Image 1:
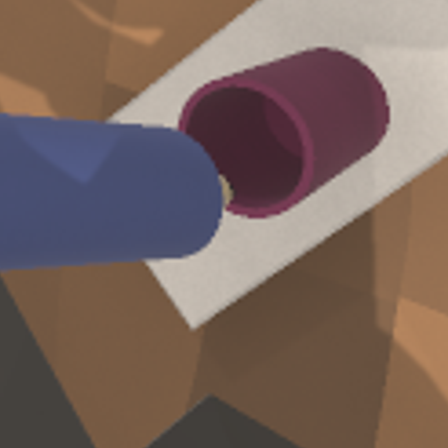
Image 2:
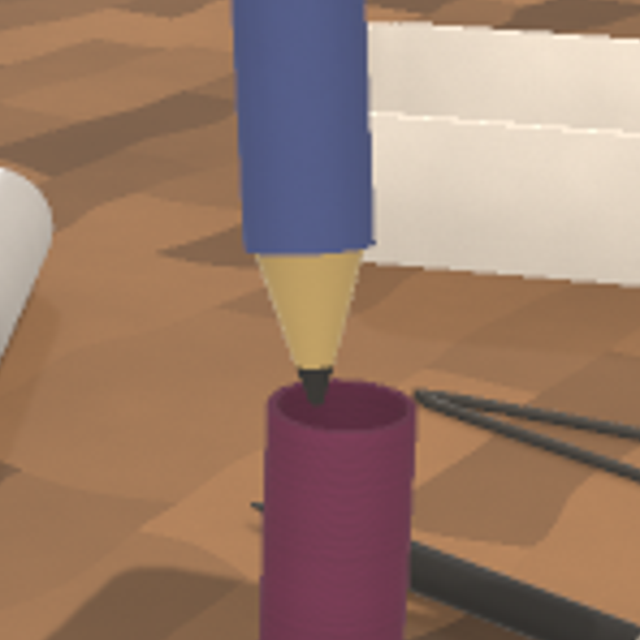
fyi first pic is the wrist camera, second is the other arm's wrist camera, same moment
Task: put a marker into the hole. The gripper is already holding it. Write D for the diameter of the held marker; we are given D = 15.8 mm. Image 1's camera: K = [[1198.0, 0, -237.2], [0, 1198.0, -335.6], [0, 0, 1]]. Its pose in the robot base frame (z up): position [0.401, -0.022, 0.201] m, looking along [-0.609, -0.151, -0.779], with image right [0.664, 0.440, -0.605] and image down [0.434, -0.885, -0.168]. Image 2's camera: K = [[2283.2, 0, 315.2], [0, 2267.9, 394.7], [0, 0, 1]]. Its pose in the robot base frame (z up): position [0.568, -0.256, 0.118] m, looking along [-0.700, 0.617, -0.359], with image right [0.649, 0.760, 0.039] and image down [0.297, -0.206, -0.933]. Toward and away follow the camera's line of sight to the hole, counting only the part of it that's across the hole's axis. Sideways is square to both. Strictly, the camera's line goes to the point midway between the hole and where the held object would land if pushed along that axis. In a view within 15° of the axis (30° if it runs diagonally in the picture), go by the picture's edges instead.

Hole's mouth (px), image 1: (243, 146)
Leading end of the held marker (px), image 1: (229, 191)
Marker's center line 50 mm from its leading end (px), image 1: (36, 190)
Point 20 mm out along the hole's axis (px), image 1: (198, 169)
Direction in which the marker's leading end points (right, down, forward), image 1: [0.69, 0.29, 0.66]
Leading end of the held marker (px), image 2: (316, 404)
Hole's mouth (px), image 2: (342, 405)
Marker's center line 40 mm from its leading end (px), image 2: (301, 75)
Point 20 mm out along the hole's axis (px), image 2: (349, 253)
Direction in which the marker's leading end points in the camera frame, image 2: [0.04, 0.98, 0.19]
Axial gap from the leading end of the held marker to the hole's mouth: 2.1 mm
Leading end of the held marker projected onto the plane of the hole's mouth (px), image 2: (315, 420)
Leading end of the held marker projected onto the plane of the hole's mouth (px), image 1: (234, 189)
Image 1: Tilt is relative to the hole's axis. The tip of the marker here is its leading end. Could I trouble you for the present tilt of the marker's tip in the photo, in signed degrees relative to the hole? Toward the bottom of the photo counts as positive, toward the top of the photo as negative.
+11°
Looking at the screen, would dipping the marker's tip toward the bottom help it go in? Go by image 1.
No
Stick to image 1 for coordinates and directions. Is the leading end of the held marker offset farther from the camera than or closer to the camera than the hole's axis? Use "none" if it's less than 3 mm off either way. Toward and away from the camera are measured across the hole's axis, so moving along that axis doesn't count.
Farther
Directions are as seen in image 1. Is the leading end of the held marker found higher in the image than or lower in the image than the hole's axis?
Lower
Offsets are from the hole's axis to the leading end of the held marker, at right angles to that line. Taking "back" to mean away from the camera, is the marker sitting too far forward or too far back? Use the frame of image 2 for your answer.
too far forward
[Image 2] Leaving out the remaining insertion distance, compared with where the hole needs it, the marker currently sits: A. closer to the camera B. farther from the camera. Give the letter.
A
